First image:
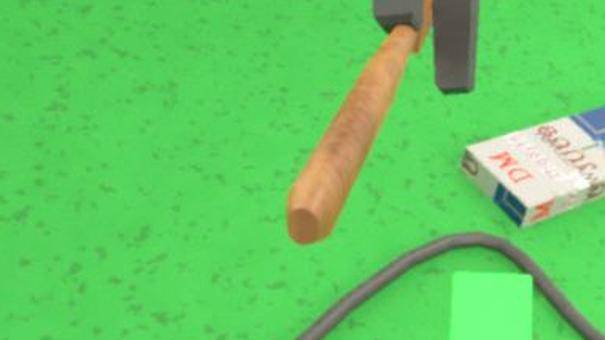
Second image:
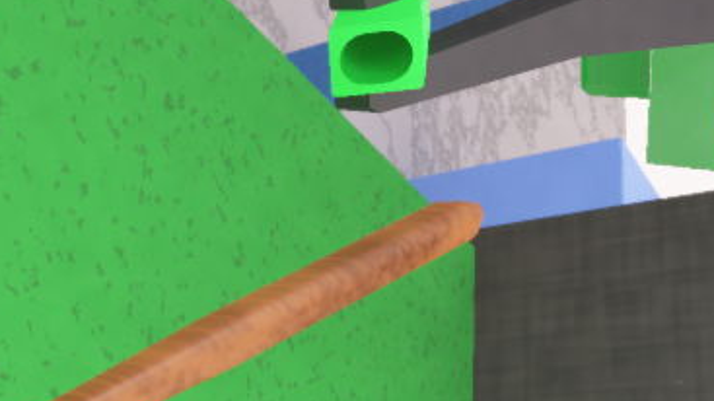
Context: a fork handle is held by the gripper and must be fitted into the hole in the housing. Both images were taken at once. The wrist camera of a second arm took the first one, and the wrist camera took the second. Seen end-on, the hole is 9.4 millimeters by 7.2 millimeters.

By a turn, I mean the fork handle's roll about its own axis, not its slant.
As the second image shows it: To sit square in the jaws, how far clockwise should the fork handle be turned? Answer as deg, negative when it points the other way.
26.5
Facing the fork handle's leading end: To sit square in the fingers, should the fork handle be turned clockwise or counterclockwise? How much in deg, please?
counterclockwise, 26.5 deg
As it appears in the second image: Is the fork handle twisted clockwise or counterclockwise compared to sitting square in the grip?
counterclockwise
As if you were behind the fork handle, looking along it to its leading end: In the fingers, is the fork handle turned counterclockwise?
yes
